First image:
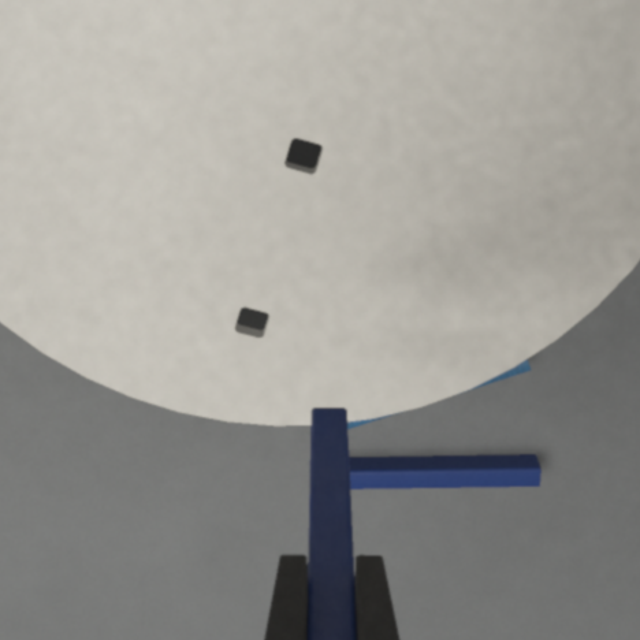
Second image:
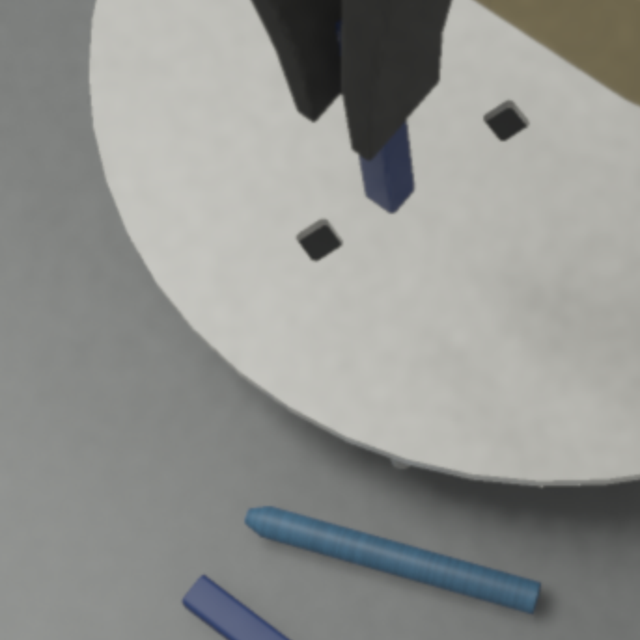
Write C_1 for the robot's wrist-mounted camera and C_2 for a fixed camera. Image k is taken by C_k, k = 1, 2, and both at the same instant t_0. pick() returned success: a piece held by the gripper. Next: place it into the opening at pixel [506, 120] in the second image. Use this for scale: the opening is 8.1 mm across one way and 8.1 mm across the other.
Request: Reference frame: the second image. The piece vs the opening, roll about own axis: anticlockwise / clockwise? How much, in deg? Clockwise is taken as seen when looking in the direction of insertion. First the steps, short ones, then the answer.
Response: Across its tip, its midline runs from [377, 206] to [402, 177]
Matched to the opening, that would run from [373, 202] to [406, 181]
So it's rolled about 17° anticlockwise
Answer: 17° anticlockwise
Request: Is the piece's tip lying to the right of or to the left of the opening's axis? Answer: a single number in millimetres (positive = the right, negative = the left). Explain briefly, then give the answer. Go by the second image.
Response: Tip at [390, 191], opening at [506, 120]
Gap along the axis ≈ 44.3 mm
Pushed straight in, it lands at [403, 279]
Its miss has a component of 115.0 px to the left
Scale that way ≈ 4.69 px/mm
Offset = 115.0 / 4.69 = 24.5 mm
Answer: -24.5
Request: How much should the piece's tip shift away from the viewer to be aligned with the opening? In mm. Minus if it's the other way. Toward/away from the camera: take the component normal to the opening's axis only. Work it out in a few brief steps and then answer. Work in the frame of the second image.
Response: The second image: tip at [390, 191], opening at [506, 120]
The first image: tip at [329, 421], opening at [303, 156]
Let g be the gap along the axis, d the offset away from the second image's camera, and s the offset to the right in the second image
s ≈ -24.5 mm
In the second image it looks -13.0 mm out along the axis: 0.45 g + 0.89 d + 0.06 s = -13.0
In the first image it looks 55.0 mm out along the axis: 0.35 g - 0.64 d - 0.68 s = 55.0
Solving: g = 44.6 mm, d = -35.5 mm
Answer: 35.5
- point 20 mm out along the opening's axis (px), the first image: [301, 188]
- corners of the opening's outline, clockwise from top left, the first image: [292, 136], [324, 145], [315, 175], [283, 166]
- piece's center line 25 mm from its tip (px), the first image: [330, 510]
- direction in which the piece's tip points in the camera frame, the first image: [0.03, -0.35, 0.94]
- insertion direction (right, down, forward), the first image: [0.03, -0.35, 0.94]
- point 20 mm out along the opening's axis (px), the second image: [505, 77]
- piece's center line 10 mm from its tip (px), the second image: [386, 168]
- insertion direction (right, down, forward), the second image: [0.04, 0.40, 0.92]
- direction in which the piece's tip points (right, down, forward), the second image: [0.04, 0.40, 0.92]
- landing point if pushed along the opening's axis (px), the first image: [328, 310]
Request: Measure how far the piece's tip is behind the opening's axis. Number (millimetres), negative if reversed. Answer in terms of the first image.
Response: 42.5
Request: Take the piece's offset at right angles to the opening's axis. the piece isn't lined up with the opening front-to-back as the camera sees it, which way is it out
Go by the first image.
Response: back, away from the camera
